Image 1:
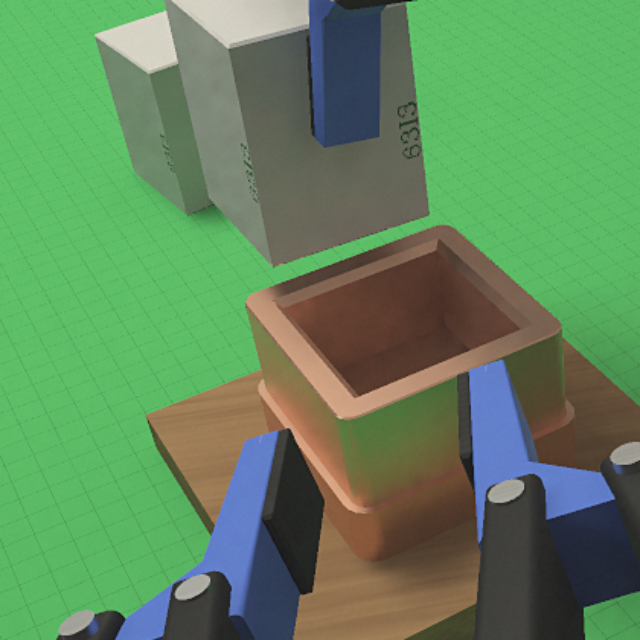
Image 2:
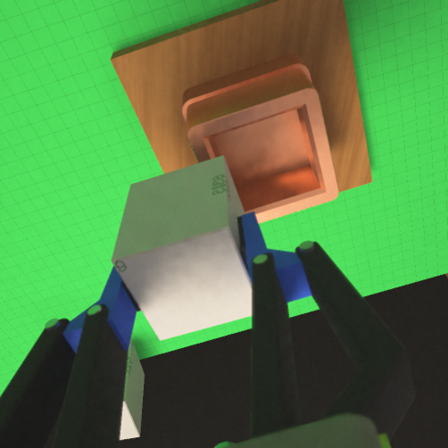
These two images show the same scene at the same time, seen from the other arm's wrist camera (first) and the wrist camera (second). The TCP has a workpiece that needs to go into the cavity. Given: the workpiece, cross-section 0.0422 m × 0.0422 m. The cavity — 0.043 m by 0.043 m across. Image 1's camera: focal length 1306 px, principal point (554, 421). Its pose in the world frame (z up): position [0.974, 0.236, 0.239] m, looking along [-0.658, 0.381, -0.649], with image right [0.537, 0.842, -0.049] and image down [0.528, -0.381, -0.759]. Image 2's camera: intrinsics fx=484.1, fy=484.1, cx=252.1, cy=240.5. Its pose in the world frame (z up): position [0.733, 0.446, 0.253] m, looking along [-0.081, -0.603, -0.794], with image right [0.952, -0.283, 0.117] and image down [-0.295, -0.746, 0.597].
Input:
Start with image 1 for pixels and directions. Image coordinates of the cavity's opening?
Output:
(399, 312)
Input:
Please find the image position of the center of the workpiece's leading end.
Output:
(317, 208)
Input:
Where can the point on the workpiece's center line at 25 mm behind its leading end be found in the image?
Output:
(302, 117)
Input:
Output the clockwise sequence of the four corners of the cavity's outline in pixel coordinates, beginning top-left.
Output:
(282, 301), (435, 243), (521, 323), (358, 390)
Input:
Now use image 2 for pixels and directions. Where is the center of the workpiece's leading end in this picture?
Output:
(194, 208)
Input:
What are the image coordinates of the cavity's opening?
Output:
(267, 166)
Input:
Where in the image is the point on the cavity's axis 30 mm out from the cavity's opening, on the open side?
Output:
(278, 200)
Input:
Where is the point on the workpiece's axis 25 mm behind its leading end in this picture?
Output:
(193, 241)
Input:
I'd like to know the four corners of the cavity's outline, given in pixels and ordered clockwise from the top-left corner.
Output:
(208, 140), (302, 109), (321, 189), (237, 216)
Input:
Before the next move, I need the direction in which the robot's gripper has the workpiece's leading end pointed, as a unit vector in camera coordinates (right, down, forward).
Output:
[-0.08, -0.58, 0.81]
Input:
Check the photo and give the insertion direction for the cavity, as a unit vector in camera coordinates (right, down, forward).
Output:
[-0.12, -0.60, 0.79]
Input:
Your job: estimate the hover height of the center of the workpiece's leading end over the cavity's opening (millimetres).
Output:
12
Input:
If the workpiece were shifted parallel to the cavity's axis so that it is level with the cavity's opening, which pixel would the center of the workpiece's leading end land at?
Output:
(193, 195)
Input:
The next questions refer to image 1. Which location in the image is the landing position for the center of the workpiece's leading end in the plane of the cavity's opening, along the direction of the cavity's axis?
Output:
(325, 247)
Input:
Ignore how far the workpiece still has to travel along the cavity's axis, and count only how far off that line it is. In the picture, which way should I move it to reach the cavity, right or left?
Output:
right
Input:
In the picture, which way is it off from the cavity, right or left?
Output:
left
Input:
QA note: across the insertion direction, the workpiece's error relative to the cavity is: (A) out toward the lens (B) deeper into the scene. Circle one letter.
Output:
B
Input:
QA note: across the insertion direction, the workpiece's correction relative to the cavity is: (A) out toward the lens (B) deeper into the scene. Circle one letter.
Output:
A
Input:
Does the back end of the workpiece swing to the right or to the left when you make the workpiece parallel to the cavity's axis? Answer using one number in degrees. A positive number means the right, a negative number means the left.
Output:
-1
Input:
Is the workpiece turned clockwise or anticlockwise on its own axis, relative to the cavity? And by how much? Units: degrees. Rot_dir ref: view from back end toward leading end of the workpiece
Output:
0°
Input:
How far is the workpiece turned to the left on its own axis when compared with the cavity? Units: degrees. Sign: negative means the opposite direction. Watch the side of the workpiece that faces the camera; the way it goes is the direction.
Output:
0
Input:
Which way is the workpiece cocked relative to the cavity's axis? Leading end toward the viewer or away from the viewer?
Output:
toward
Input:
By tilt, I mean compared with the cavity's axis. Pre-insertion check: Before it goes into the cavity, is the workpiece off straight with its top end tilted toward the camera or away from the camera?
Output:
Its top end is tilted 2° away from the camera.
